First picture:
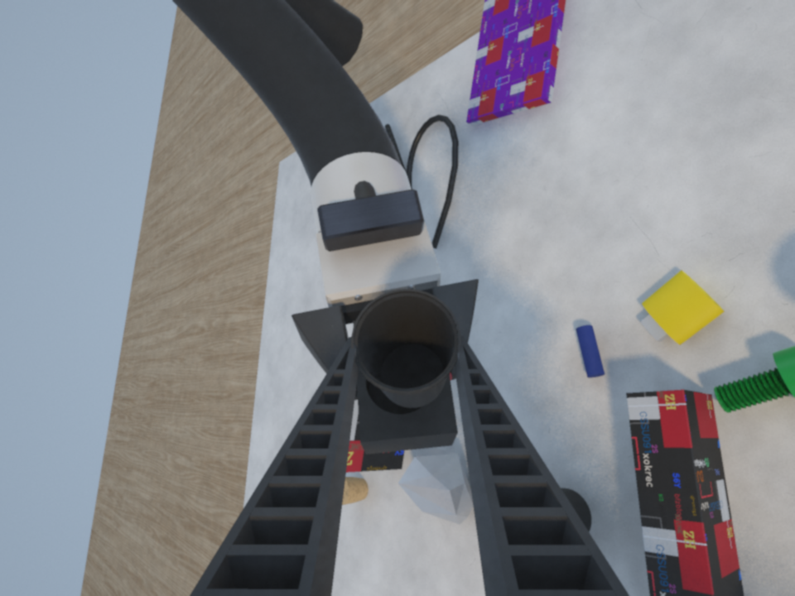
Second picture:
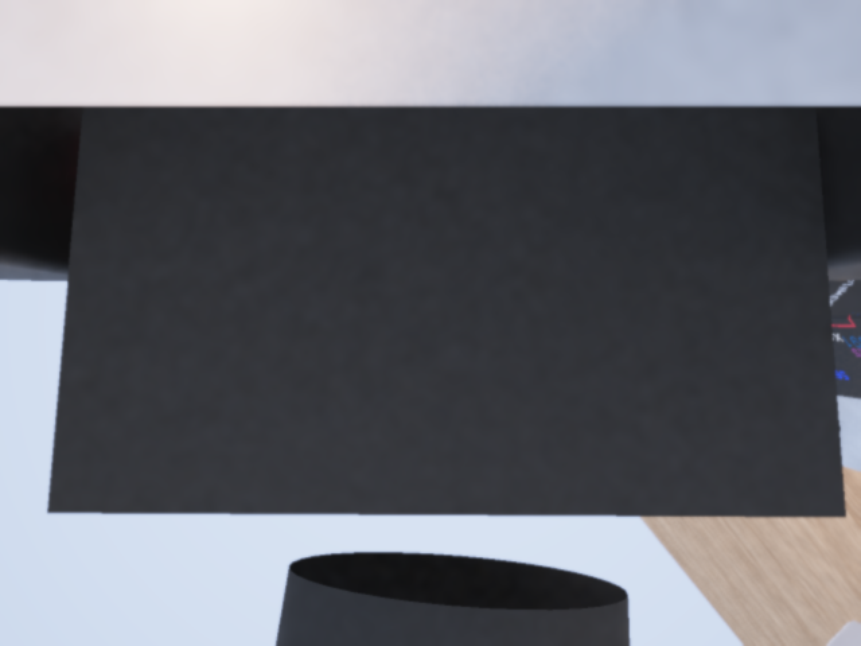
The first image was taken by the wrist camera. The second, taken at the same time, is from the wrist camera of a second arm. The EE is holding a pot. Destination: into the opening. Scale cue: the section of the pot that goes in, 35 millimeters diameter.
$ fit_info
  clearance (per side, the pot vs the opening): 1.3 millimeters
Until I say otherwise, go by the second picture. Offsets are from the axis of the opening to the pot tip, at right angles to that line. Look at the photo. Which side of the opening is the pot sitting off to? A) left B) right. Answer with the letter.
B
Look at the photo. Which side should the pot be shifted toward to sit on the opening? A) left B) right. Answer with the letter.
A
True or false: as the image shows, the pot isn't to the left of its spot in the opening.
True
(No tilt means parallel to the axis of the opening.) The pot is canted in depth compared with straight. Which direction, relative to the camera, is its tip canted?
Toward the camera
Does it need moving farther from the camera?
No.
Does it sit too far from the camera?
Yes.
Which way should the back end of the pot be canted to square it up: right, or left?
It should be canted right.
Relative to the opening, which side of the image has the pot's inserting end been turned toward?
Right
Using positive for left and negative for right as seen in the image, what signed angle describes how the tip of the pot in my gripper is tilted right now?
-4°
